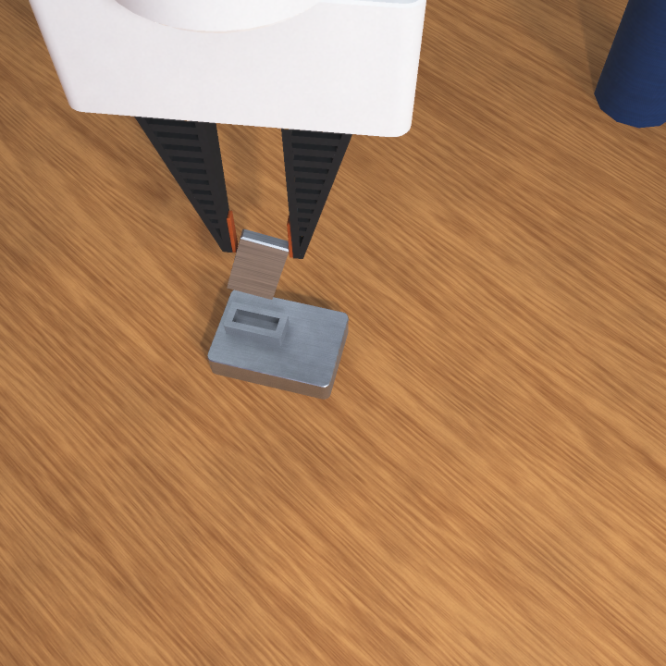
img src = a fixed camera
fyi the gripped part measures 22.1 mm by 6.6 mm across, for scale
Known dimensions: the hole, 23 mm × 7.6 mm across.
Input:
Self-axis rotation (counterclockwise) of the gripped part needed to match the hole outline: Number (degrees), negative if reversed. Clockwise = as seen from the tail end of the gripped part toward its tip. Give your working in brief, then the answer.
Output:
Across its tip, its midline runs from [229, 284] to [271, 295]
Matched to the hole, that would run from [230, 282] to [270, 297]
So it's rolled about 8° counterclockwise
Answer: -8
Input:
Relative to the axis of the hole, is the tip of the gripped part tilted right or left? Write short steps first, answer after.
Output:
Tip at [250, 290]
30 mm back along its center line: [264, 245]
If it were straight, that would be at [243, 253]
The difference has a component of 21.8 px right
At about 2.26 px/mm, that's 21.8 / 2.26 = 9.6 mm
Its tail end leans asin(9.6 / 30) = 19° that way, so its tip points left
Answer: Left
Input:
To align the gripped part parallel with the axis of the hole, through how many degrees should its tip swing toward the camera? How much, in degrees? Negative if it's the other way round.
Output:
-7
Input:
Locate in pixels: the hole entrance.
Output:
[256, 319]
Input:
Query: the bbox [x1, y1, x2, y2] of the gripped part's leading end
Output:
[228, 280, 271, 299]
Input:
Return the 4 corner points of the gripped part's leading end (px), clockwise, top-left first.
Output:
[230, 280], [271, 291], [270, 299], [228, 288]
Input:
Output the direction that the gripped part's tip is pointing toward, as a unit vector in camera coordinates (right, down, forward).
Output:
[-0.28, 0.62, 0.73]
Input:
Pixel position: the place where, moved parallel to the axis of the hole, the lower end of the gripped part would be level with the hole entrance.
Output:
[256, 319]
